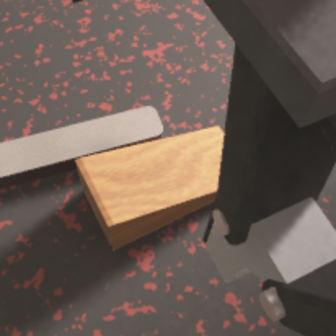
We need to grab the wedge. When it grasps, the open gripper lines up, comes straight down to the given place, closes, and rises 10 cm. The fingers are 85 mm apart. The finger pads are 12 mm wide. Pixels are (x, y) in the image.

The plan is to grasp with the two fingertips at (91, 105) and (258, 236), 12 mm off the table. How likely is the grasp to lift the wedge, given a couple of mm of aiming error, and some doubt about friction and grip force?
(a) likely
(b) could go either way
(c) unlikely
b
